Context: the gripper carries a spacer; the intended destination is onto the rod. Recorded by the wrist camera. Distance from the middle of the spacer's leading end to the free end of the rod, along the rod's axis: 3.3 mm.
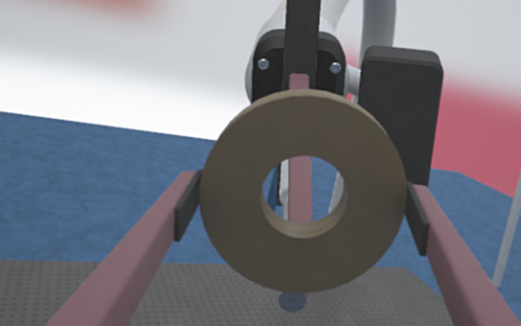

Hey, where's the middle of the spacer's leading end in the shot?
(303, 184)

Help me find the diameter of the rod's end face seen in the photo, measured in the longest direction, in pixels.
28 px

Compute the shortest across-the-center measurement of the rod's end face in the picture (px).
23 px

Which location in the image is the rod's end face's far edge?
(292, 312)

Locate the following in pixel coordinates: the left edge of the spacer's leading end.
(204, 186)

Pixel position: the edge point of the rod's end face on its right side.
(306, 300)

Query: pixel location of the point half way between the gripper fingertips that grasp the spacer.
(303, 189)

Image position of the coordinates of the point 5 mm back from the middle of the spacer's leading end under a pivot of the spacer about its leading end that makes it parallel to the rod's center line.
(303, 198)

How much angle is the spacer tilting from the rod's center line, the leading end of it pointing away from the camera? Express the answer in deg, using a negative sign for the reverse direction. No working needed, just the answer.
7

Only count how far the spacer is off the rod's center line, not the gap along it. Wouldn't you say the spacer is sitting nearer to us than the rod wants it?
Yes

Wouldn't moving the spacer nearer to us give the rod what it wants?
No

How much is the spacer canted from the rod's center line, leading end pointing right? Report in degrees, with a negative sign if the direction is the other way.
-1
